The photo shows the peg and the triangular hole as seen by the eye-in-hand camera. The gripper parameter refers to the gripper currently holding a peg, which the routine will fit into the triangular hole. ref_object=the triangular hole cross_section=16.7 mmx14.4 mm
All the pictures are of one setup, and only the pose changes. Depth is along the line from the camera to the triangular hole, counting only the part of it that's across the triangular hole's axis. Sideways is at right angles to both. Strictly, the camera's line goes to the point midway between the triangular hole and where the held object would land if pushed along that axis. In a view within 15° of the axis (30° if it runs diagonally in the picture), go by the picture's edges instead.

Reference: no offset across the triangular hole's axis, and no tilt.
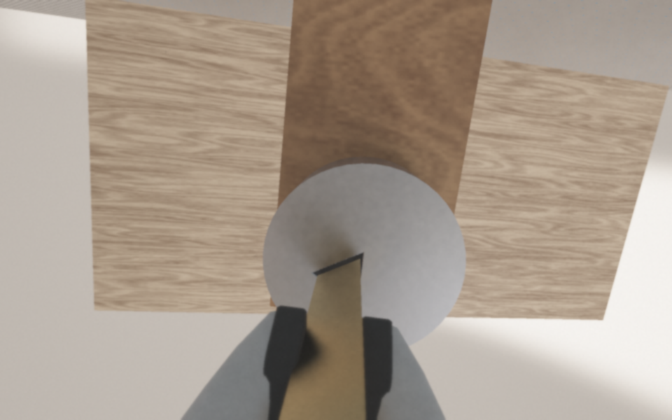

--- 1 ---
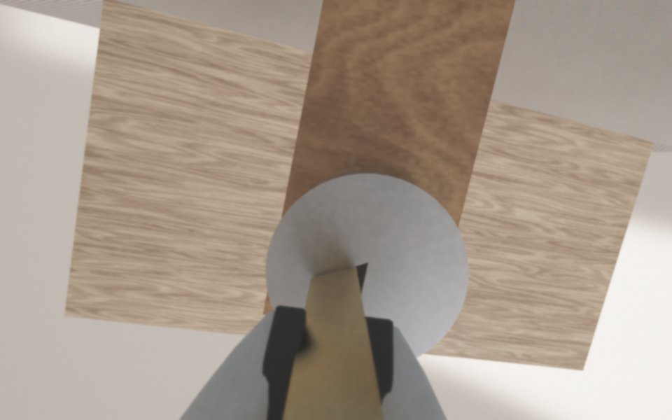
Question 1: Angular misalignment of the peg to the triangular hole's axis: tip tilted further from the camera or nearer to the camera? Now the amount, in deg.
1 deg nearer
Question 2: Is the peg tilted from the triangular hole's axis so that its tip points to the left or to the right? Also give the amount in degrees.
2 deg left
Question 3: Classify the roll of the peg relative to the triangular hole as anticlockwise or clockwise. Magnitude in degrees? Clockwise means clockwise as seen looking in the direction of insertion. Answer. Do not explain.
4 deg clockwise
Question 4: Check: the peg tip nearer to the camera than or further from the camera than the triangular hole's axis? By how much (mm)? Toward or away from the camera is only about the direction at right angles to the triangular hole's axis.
0 mm

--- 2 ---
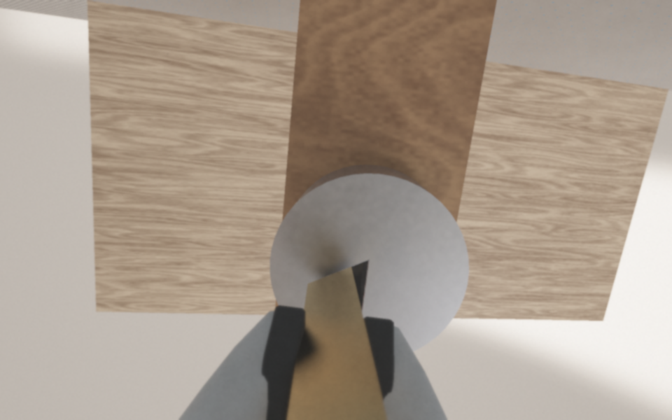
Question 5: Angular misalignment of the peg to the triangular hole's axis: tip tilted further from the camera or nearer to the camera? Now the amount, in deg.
5 deg further
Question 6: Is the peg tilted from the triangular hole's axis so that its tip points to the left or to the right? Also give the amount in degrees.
4 deg left
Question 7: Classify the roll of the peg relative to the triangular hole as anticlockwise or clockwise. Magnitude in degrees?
2 deg clockwise
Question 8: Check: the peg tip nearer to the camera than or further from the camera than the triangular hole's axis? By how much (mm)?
0 mm

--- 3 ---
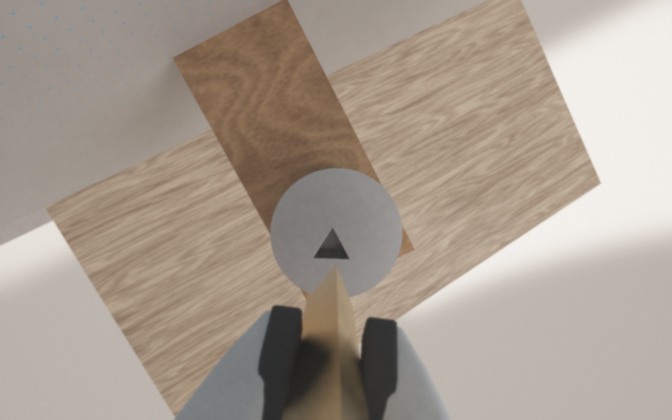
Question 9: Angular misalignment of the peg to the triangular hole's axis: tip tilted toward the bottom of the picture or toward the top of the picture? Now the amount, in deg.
1 deg down
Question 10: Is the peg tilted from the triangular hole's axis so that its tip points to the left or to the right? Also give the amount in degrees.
2 deg right
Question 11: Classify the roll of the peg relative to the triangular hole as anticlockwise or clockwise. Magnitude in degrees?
7 deg clockwise
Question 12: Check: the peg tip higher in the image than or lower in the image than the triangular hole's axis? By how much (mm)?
0 mm

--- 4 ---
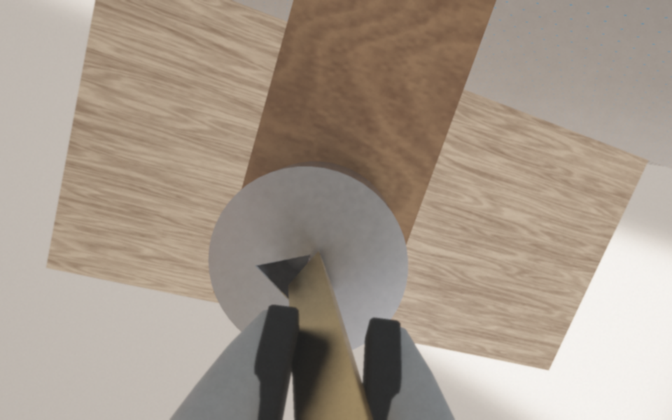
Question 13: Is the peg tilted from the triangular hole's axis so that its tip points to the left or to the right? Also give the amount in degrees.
12 deg left
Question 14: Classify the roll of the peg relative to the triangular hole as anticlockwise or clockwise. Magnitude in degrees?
36 deg anticlockwise
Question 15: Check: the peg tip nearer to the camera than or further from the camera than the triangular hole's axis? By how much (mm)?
4 mm nearer

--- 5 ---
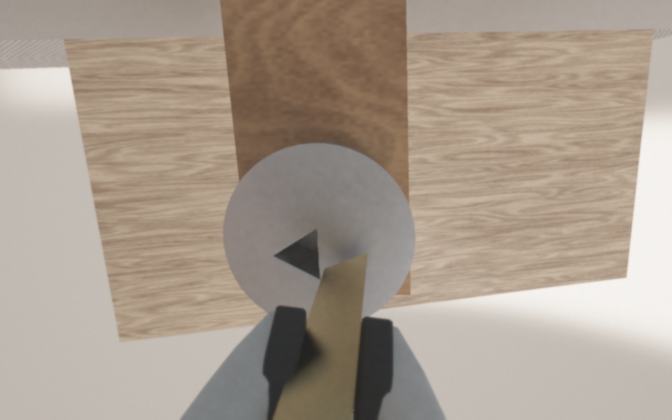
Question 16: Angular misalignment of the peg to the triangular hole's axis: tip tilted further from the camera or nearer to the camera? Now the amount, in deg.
5 deg nearer
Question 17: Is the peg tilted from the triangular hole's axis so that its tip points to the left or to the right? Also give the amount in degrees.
3 deg right
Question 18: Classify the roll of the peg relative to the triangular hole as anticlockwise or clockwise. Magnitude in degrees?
9 deg clockwise

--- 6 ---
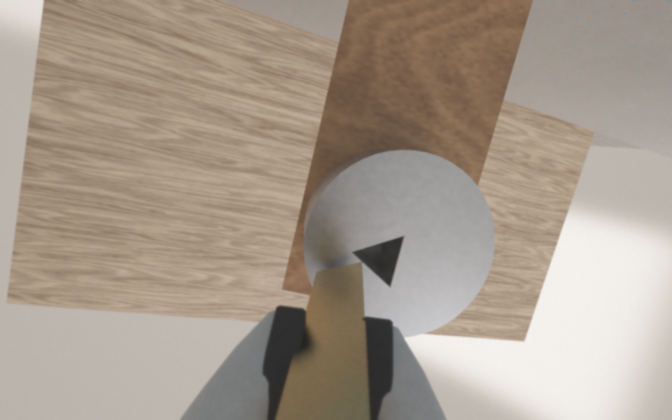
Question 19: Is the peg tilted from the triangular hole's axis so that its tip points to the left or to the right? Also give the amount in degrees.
8 deg right
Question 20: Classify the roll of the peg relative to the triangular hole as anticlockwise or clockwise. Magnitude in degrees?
3 deg clockwise

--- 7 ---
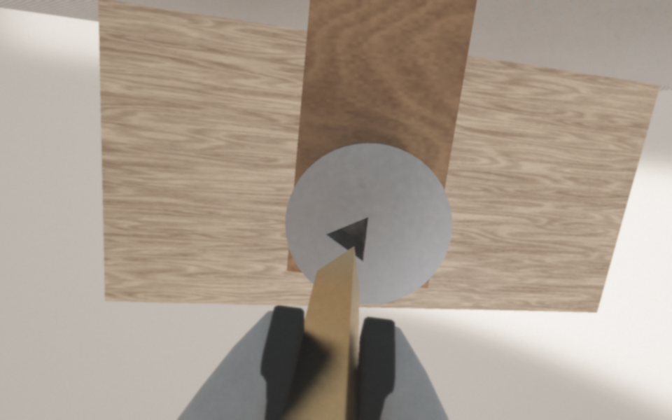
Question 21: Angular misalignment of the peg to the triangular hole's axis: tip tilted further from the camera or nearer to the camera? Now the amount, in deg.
6 deg nearer
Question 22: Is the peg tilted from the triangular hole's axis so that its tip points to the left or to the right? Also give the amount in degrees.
1 deg right
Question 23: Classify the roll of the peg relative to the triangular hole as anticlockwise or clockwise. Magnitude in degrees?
13 deg anticlockwise
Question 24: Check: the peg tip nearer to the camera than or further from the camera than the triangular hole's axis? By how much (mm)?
2 mm further
